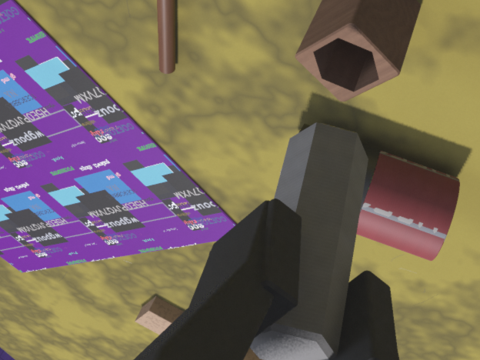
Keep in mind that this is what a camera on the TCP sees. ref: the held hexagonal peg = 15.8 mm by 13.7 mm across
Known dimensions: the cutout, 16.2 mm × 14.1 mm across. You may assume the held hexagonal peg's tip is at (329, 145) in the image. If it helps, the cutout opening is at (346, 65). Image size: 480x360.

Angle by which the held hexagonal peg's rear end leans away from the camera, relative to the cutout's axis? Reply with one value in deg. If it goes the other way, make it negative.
0.9

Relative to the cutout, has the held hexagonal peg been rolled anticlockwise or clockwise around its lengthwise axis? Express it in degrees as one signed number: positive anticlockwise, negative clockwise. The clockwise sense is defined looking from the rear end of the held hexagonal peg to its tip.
3.0

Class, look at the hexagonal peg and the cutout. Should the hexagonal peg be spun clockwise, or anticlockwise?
clockwise

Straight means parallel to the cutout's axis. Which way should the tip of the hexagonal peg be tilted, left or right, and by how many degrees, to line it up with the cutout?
Right, 7.1 degrees

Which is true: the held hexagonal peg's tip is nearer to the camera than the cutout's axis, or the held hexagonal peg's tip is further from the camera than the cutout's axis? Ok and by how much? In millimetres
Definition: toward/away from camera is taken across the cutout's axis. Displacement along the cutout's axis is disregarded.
nearer, 5 mm

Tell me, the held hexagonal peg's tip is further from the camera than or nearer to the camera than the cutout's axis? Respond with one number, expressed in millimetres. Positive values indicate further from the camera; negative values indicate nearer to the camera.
-5
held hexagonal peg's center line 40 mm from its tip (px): (287, 346)
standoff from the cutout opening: 27 mm
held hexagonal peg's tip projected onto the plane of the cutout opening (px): (364, 55)
